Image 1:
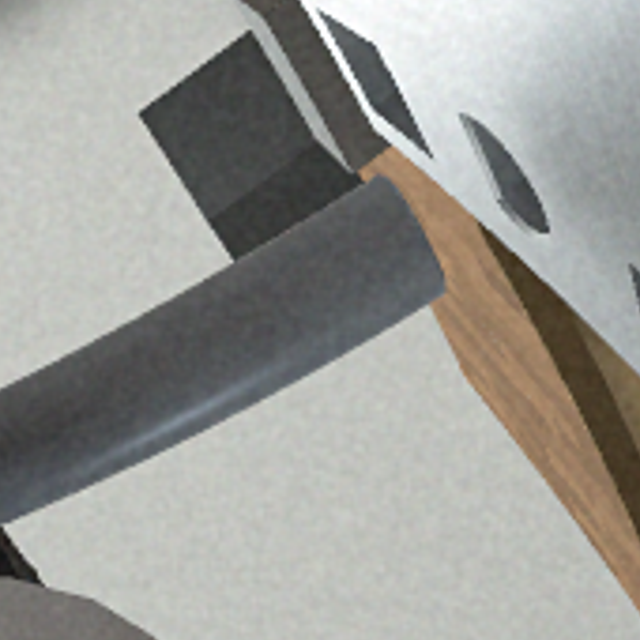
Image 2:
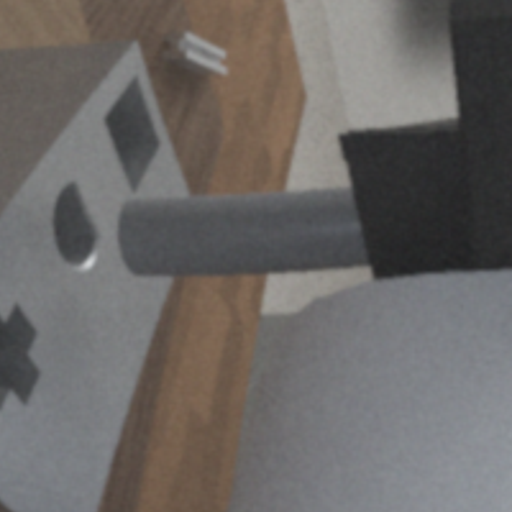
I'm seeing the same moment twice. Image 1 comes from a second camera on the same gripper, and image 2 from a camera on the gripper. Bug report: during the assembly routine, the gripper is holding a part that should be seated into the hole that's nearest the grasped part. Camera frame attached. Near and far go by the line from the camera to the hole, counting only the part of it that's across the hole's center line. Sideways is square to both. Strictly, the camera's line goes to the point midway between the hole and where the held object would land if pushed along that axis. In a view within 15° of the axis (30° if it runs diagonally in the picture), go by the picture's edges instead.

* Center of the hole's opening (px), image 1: (502, 178)
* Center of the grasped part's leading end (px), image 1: (415, 231)
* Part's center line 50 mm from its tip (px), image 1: (13, 452)
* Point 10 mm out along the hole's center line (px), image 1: (431, 235)
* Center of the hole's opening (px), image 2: (78, 226)
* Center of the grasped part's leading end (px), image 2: (132, 237)
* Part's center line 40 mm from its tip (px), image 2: (348, 227)
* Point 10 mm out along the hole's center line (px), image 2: (122, 228)
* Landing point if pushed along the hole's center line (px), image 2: (81, 235)
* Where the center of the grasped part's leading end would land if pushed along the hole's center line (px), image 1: (497, 166)

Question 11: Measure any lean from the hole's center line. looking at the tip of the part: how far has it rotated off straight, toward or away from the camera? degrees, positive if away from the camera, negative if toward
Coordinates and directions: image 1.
-2°

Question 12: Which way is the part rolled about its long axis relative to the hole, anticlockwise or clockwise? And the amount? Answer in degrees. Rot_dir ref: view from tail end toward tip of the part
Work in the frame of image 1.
0°

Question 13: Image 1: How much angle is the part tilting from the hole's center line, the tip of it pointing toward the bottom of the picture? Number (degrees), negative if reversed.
5

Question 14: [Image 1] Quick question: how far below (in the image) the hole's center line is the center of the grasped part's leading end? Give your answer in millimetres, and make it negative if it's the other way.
-1.4

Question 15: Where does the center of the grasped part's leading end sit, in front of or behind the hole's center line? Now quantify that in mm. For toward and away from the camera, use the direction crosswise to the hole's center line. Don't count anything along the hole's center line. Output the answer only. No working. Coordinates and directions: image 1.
In front, 1.4 mm
